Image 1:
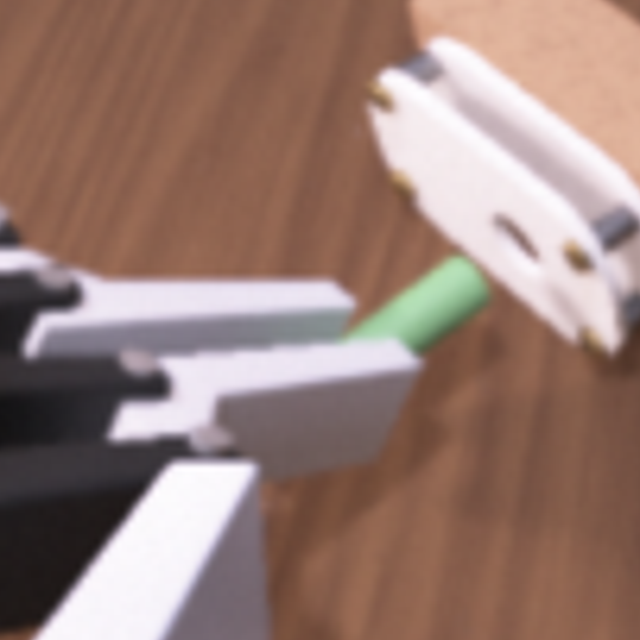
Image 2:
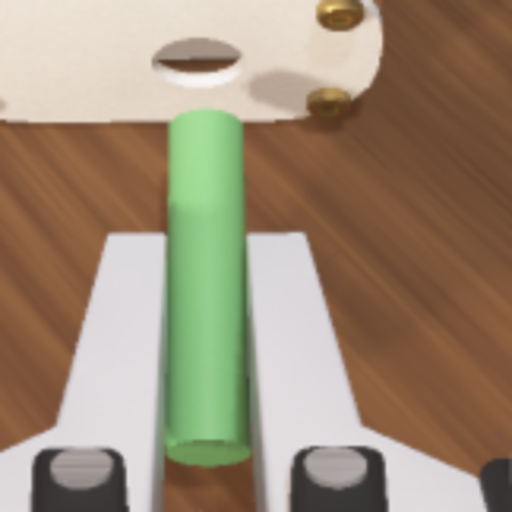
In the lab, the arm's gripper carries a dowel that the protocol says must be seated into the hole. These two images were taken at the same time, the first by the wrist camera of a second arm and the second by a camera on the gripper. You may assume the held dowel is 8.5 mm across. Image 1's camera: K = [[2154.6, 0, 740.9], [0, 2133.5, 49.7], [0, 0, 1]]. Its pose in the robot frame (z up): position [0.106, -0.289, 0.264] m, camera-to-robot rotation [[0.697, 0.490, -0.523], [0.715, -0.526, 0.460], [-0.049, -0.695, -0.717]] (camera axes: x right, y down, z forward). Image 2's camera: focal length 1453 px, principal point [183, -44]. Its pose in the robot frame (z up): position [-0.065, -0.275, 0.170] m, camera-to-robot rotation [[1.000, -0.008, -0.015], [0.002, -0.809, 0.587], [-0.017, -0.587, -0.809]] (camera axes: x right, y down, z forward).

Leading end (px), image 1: [472, 281]
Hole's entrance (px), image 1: [516, 244]
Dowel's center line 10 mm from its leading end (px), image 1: [417, 321]
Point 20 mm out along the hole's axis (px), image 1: [408, 324]
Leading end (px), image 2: [205, 127]
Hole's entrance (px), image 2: [198, 63]
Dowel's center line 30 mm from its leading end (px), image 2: [207, 380]
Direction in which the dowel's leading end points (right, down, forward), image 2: [0.00, -0.81, 0.59]
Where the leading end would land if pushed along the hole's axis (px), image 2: [205, 61]
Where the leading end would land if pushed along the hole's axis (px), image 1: [520, 245]
